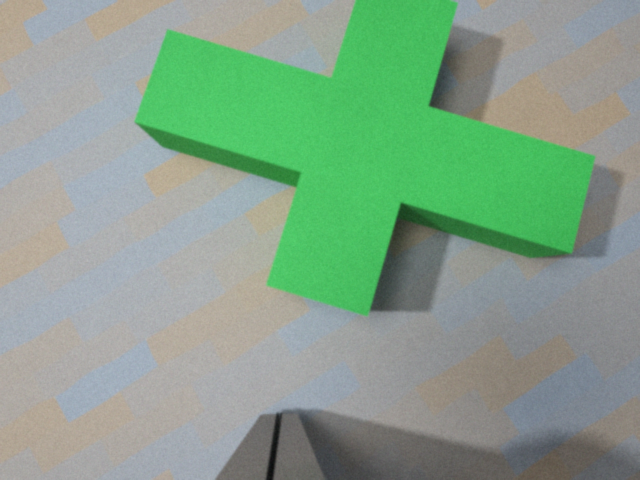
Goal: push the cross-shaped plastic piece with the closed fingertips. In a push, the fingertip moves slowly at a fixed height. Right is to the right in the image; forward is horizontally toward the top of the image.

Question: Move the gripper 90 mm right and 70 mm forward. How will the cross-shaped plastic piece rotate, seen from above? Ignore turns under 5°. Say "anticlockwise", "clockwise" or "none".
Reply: anticlockwise

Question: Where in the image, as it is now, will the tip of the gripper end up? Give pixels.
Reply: (580, 176)

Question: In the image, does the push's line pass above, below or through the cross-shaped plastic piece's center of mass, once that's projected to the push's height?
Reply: Below it

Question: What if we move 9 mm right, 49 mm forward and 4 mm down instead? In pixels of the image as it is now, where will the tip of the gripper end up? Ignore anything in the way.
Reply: (313, 248)

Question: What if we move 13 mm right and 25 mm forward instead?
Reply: (324, 329)
